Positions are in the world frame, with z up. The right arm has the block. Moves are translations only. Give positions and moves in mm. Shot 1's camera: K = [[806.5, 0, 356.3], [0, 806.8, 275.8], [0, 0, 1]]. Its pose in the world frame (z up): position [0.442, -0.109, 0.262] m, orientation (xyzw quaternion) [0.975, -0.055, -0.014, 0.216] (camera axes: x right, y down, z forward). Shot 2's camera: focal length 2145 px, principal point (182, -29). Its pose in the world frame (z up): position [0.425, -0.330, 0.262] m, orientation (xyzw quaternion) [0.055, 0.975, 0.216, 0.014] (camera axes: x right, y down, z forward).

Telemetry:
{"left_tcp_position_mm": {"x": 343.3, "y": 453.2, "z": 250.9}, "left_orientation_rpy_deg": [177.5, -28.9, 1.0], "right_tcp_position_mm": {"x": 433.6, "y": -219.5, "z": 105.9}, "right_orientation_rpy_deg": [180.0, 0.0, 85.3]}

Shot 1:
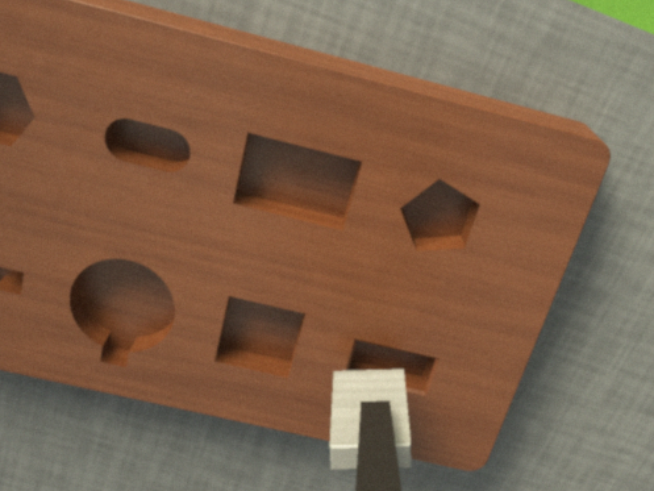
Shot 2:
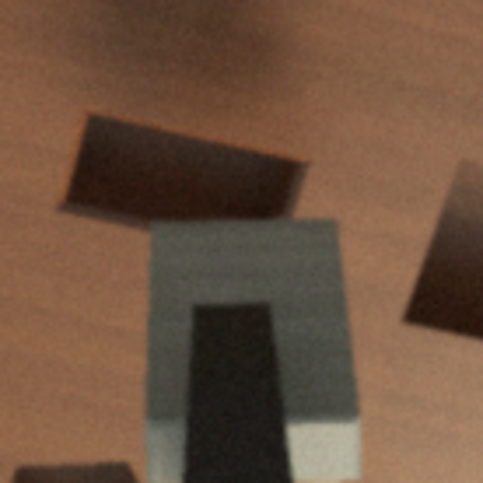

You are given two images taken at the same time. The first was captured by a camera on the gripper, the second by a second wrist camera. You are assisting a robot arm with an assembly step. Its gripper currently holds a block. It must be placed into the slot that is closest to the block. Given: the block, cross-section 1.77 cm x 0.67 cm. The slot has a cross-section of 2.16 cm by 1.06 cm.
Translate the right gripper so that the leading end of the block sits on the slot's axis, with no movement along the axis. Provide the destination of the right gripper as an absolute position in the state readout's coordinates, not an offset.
{"x": 439.4, "y": -221.9, "z": 105.9}
